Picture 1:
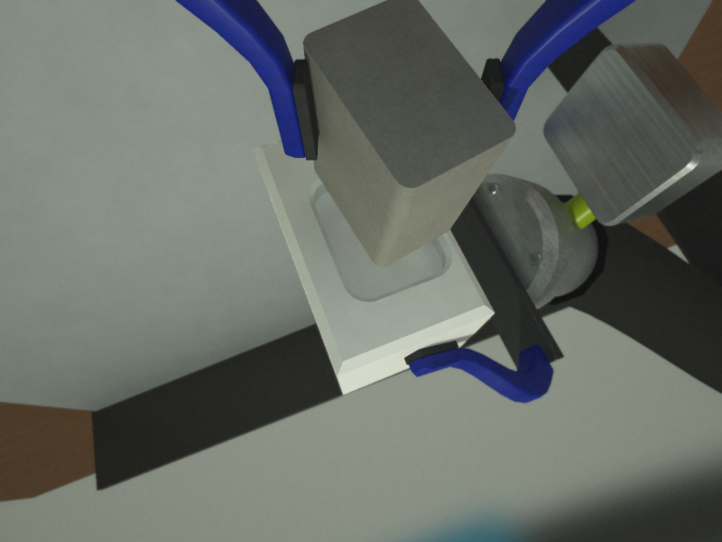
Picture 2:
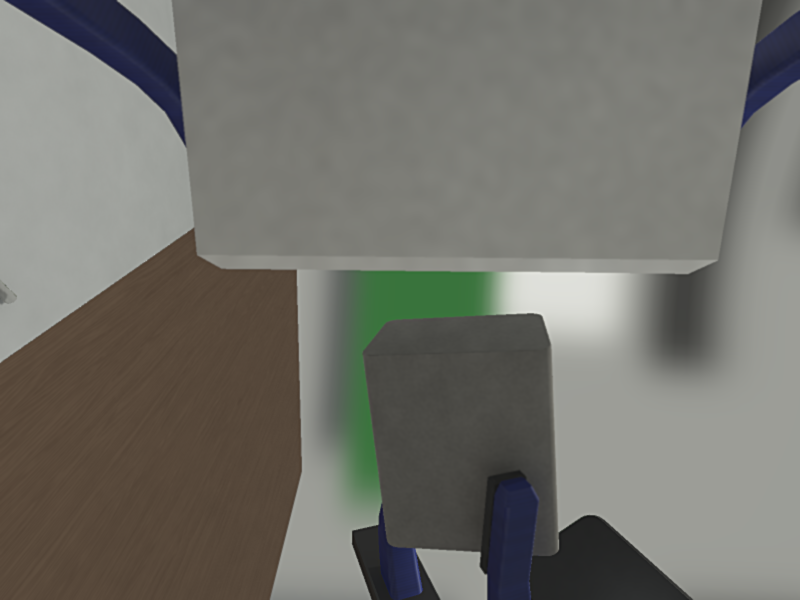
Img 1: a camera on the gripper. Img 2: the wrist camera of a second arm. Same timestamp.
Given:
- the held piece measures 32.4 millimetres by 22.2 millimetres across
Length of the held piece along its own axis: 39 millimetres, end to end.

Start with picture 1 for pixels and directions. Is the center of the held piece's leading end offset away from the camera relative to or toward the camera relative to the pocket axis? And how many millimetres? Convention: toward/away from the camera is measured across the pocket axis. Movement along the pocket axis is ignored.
0 mm

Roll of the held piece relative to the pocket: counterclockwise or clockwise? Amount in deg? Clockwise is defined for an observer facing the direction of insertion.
9.6° counterclockwise

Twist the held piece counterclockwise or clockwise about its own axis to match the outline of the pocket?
Clockwise

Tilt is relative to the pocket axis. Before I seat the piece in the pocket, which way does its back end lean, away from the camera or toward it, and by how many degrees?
Toward the camera, by 5.3 degrees.

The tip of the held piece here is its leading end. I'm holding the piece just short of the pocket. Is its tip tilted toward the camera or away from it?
Away from the camera.

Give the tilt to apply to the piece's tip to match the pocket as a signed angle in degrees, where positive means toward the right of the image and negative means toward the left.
+3.7°

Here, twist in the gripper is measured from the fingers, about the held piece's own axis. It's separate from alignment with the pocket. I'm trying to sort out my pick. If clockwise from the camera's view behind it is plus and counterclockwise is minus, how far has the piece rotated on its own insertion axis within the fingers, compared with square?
-31.4°
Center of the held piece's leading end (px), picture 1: x=382, y=195
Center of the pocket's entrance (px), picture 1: x=377, y=224
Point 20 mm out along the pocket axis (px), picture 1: x=381, y=183
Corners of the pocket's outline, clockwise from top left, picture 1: x=307, y=185, x=396, y=156, x=453, y=266, x=356, y=303
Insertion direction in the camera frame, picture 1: [0.00, 0.38, 0.92]
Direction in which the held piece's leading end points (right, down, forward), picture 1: [-0.06, 0.29, 0.96]
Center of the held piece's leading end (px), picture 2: x=457, y=332
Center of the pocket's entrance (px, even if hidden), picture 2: x=459, y=254
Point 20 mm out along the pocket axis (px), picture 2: x=455, y=357
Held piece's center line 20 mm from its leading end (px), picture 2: x=465, y=428
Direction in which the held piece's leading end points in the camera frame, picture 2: [-0.11, -0.97, -0.22]
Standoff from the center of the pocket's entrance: 15 mm
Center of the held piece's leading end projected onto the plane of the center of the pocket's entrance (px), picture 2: x=460, y=254
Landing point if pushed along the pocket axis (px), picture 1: x=379, y=224

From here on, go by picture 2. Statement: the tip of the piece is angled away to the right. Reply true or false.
false

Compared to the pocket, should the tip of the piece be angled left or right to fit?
Right.

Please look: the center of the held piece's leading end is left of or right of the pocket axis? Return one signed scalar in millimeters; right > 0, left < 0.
0
